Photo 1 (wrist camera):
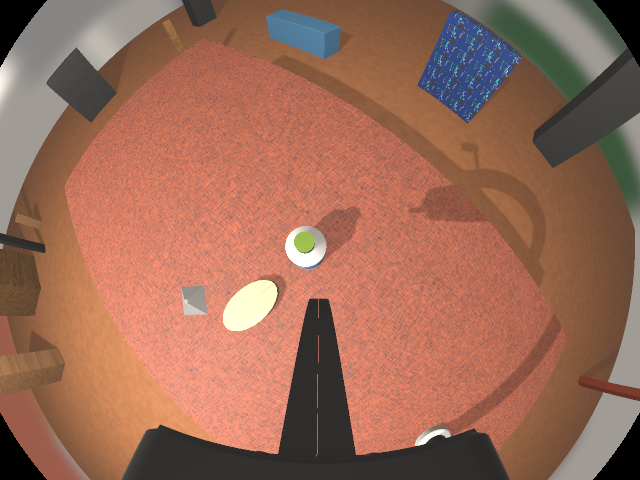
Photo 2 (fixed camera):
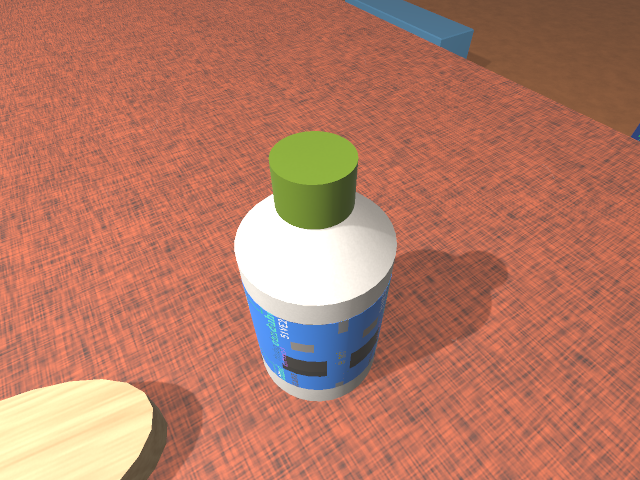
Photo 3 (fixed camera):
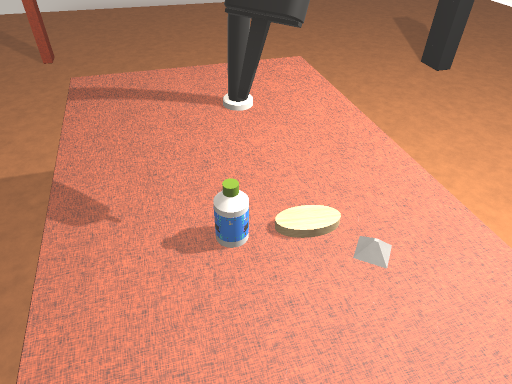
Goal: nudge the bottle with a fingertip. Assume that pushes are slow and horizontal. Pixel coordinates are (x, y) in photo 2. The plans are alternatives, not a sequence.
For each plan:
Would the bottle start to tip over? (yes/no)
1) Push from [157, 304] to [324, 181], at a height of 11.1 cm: yes
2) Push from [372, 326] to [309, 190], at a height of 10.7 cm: yes
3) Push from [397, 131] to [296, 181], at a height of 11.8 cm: yes
